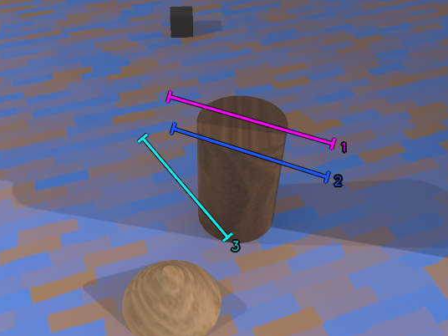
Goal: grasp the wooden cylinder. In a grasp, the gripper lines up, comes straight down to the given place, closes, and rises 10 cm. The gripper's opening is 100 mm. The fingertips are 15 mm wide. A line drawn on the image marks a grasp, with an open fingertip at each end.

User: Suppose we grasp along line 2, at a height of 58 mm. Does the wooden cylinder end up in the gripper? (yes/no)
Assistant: yes
